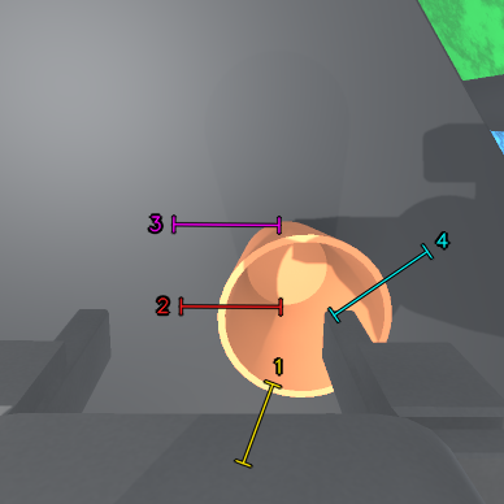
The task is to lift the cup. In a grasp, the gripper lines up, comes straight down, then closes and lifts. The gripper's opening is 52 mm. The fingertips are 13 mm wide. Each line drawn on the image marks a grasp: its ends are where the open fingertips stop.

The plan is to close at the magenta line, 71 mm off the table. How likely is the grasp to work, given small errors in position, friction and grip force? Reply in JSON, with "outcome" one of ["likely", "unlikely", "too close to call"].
{"outcome": "unlikely"}
